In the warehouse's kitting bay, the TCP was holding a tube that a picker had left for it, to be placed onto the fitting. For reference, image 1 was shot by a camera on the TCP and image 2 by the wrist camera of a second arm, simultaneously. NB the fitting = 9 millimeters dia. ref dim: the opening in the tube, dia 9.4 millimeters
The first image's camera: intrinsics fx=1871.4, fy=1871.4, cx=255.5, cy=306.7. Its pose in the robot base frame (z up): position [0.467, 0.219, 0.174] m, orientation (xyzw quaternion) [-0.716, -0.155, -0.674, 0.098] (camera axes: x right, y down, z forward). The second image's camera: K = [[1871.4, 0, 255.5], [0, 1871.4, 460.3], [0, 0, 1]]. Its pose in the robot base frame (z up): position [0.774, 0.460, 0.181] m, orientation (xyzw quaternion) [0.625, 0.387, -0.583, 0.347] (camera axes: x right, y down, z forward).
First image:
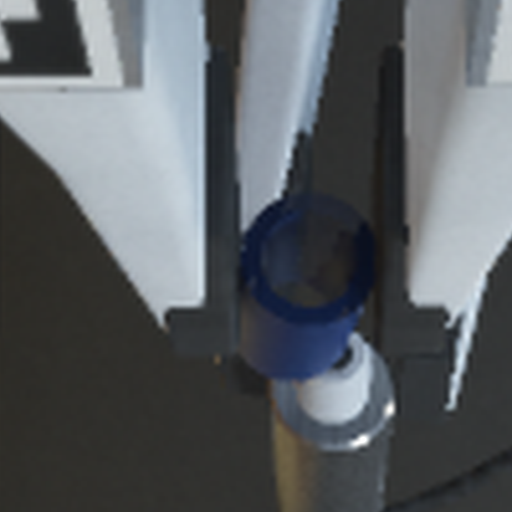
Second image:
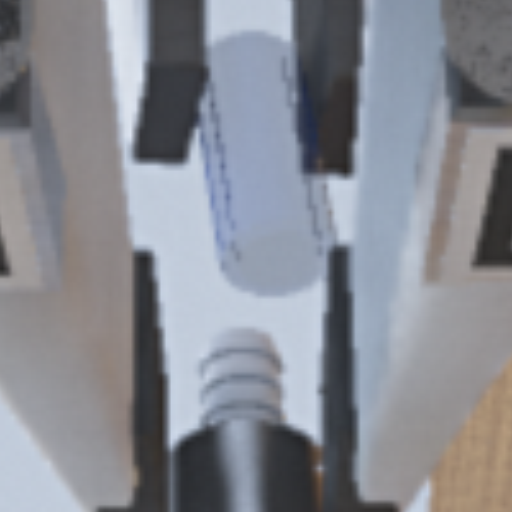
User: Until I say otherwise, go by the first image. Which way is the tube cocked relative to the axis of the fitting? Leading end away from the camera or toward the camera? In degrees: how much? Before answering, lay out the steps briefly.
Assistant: Leading end at (291, 323)
20 mm back along its center line: (303, 280)
If it were straight, that would be at (288, 255)
The difference has a component of 24.3 px toward the camera
At about 9.26 px/mm, that's 24.3 / 9.26 = 2.6 mm
Its tail end leans asin(2.6 / 20) = 7° that way, so its leading end points away from the camera
Final answer: Away, 7 deg

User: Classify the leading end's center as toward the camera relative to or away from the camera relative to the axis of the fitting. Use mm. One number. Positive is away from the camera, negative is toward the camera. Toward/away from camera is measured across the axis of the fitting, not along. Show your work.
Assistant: The first image: leading end at (291, 323), fitting at (333, 353)
The second image: leading end at (279, 259), fitting at (240, 344)
Let g be the gap along the axis, d the offset away from the first image's camera, and s the offset to the right in the first image
s ≈ -4.8 mm
In the first image it looks 3.1 mm out along the axis: 0.33 g + 0.94 d + 0.03 s = 3.1
In the second image it looks 9.1 mm out along the axis: 0.86 g + 0.51 d + 0.09 s = 9.1
Solving: g = 11.4 mm, d = -0.6 mm
Final answer: -0.6

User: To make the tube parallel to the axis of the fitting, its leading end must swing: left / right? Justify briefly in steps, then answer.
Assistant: Leading end at (291, 323)
20 mm back along its center line: (303, 280)
If it were straight, that would be at (288, 255)
The difference has a component of 15.0 px right
At about 9.98 px/mm, that's 15.0 / 9.98 = 1.5 mm
Its tail end leans asin(1.5 / 20) = 4° that way, so its leading end points left
Final answer: Right
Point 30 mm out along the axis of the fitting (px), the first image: (336, 256)
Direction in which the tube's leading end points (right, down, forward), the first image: [-0.05, 0.23, 0.97]
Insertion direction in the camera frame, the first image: [0.03, 0.35, 0.94]
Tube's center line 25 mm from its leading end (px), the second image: (250, 96)
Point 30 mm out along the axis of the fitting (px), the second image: (231, 116)
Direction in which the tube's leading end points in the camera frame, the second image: [0.13, 0.82, -0.56]
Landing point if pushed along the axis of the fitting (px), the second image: (284, 349)
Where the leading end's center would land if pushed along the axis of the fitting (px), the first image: (292, 357)

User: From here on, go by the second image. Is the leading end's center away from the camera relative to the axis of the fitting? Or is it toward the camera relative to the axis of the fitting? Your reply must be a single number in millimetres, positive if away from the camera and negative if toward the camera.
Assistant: 1.3

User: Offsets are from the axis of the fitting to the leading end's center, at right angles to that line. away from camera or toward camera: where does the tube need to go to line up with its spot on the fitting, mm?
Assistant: toward camera, 1.3 mm
